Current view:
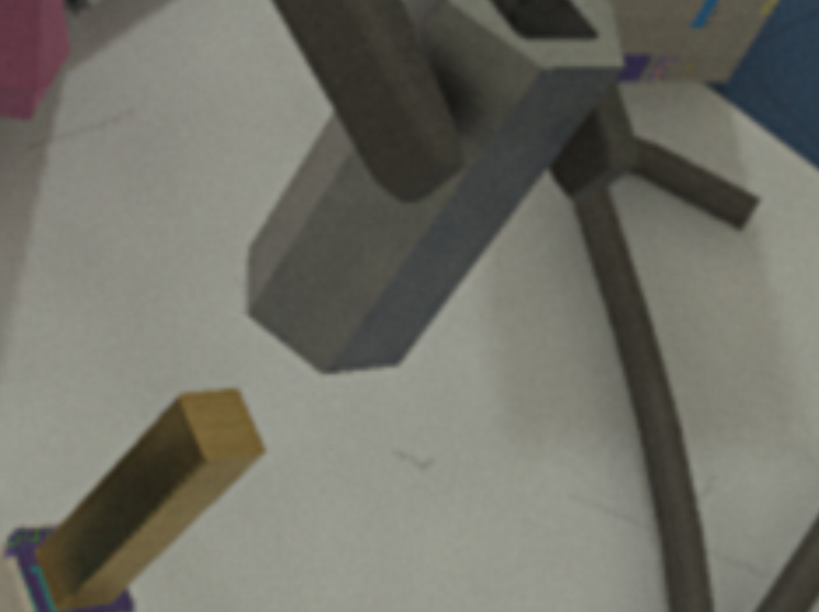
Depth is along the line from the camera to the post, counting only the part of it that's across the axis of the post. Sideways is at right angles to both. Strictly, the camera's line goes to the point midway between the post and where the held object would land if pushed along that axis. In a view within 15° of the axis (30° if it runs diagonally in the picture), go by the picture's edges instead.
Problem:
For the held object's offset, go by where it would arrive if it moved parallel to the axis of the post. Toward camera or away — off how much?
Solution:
8.1 mm toward the camera.
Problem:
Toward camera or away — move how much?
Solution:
8.1 mm away from the camera.
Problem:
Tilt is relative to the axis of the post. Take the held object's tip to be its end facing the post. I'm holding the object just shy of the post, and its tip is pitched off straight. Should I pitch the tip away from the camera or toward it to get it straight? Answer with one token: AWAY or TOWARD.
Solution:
AWAY
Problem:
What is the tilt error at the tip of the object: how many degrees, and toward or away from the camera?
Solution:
2° toward the camera
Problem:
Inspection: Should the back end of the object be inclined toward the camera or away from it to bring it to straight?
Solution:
The back end should be inclined 2° toward the camera.
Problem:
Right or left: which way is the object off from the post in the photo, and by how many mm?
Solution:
Left, 0.7 mm
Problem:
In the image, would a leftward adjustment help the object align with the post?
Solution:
No
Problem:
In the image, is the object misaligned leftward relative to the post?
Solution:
Yes
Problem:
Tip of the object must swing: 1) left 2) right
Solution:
1
